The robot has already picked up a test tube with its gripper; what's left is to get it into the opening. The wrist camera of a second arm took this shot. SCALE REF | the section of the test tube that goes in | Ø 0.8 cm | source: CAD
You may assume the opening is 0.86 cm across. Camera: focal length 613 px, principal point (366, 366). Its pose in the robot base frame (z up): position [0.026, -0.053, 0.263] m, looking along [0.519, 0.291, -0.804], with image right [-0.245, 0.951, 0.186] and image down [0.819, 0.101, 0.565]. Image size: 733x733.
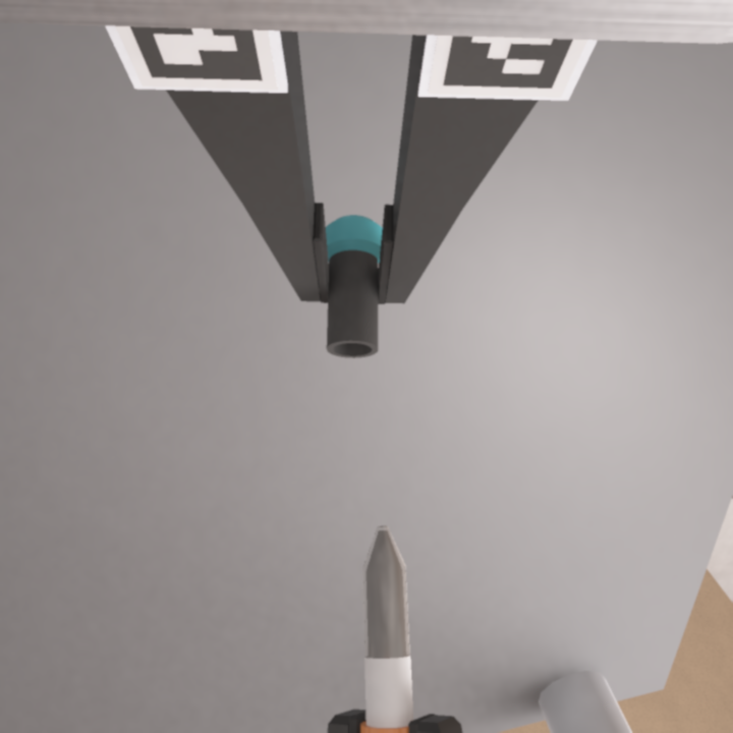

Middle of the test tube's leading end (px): (382, 526)
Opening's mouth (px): (352, 349)
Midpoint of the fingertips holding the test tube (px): (393, 715)
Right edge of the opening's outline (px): (372, 349)
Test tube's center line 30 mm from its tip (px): (389, 704)
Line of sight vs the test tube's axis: 84.0°
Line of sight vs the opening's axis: 70.5°
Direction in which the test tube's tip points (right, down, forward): [-0.03, -0.94, 0.35]
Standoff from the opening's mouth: 37 mm
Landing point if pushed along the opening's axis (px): (382, 342)
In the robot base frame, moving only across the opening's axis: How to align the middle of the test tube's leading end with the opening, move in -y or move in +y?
-y
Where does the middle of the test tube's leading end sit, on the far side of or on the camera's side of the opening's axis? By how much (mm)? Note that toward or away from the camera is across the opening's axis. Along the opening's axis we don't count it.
Camera's side, 5 mm
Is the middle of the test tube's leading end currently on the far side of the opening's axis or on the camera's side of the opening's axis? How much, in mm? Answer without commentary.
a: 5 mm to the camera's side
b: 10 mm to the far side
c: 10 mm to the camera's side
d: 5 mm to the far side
a
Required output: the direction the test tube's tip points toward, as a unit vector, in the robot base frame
[-0.58, -0.02, -0.82]
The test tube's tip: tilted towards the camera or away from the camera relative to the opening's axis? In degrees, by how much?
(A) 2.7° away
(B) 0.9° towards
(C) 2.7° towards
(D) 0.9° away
A
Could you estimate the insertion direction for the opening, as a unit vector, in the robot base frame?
[-0.62, 0.00, -0.78]
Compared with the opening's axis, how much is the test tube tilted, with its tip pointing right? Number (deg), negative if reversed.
-2.0
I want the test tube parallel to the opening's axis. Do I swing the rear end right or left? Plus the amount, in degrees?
Left, 2.0°
